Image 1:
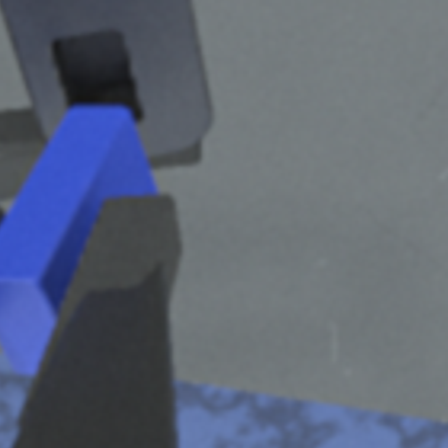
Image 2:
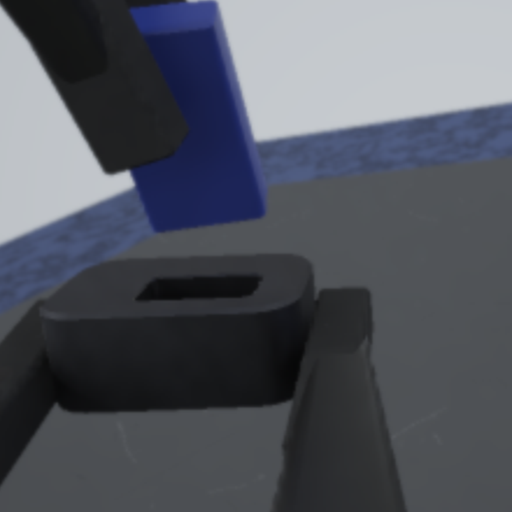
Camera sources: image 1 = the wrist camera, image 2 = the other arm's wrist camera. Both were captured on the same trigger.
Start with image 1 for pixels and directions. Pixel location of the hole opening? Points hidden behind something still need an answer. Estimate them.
(98, 84)
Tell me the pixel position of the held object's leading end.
(115, 153)
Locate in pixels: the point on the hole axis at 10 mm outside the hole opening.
(101, 130)
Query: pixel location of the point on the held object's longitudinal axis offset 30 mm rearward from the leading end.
(28, 323)
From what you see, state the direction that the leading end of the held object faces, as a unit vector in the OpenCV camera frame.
[0.11, -0.62, 0.78]
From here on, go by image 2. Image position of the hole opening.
(200, 286)
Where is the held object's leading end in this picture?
(211, 209)
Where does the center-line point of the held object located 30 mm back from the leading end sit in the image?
(151, 25)
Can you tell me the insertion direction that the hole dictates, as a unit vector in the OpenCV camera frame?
[0.03, 0.95, 0.30]
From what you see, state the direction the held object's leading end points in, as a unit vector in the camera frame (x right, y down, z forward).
[0.07, 0.77, 0.64]
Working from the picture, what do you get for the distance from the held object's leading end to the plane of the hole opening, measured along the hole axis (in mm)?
12.0 mm
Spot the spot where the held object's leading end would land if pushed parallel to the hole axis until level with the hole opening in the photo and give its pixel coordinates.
(220, 282)
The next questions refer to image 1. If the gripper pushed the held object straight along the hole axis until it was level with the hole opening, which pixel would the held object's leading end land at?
(110, 98)
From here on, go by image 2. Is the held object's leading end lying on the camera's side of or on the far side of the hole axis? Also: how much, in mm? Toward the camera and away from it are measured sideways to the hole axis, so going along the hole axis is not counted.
Far side, 0.3 mm
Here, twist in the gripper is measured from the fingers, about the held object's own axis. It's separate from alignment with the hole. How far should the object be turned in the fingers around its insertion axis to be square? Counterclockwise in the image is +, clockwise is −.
-5.4°
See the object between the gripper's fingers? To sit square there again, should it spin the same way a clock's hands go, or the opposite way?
It should spin the same way as a clock's hands, by 5.4°.
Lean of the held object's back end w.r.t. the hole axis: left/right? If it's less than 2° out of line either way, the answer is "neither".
Left
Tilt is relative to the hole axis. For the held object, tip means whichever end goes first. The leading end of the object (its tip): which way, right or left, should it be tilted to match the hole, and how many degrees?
Left, 9.1°
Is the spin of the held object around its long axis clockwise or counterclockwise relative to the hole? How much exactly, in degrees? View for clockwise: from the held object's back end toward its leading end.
Counterclockwise, 5.6°
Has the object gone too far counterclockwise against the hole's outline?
Yes
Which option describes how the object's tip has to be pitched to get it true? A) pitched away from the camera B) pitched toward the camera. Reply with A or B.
B
